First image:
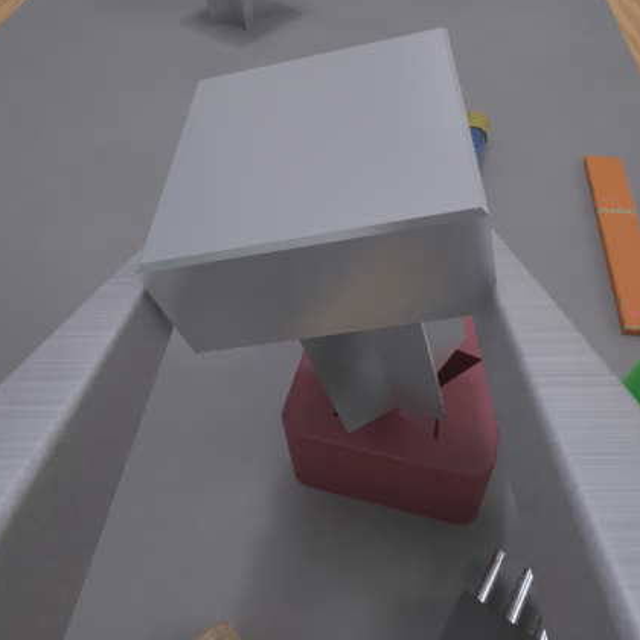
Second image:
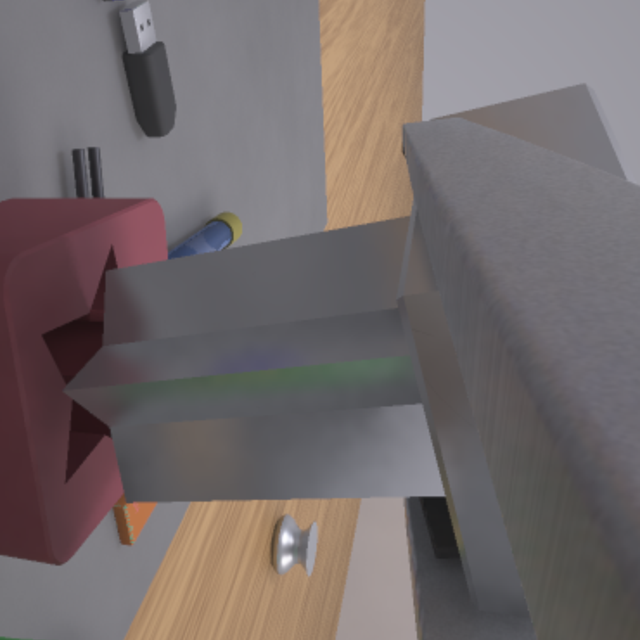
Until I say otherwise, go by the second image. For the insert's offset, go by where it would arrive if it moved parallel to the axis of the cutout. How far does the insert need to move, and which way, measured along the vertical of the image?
2 mm toward the top
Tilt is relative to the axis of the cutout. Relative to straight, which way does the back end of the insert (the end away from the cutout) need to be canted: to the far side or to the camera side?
Far side
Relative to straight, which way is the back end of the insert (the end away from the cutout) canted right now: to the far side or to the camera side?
Camera side
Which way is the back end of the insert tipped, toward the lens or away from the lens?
Toward the lens
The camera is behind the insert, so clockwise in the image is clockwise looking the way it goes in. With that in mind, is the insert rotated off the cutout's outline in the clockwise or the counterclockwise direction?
It's rotated off in the counterclockwise direction.
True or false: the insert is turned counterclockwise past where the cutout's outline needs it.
True
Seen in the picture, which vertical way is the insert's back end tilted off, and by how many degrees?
Up, 9°
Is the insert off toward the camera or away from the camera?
toward the camera
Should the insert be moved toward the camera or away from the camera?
away from the camera
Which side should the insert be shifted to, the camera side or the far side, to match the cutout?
The far side, 6 mm.
